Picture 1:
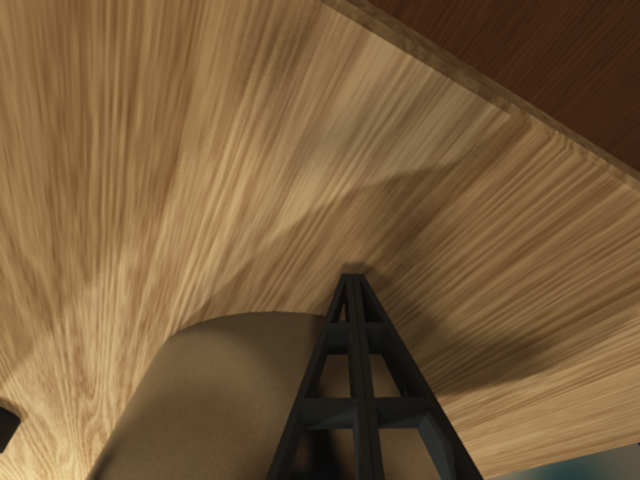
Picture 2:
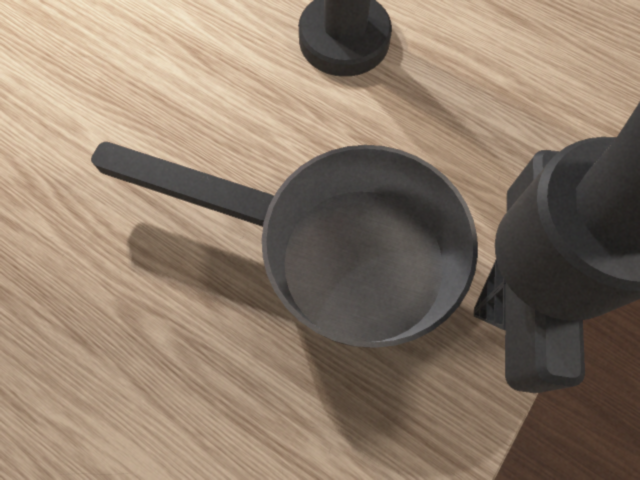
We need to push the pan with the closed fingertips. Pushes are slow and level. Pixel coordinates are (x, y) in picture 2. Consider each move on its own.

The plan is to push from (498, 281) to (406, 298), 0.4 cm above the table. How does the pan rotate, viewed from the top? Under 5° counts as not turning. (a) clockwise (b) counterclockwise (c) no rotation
a

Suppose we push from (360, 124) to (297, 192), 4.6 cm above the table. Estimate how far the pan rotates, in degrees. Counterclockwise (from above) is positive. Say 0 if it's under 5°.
26

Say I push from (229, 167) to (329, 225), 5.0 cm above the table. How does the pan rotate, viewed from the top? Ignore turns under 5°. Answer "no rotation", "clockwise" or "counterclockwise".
no rotation

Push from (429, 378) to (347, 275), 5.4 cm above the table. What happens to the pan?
It slides, and turns clockwise by about 15° (seen from above).

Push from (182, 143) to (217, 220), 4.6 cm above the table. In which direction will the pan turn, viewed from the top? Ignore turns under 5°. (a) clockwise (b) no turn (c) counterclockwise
c

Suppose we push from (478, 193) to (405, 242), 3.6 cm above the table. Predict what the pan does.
It slides, and turns clockwise by about 15° (seen from above).
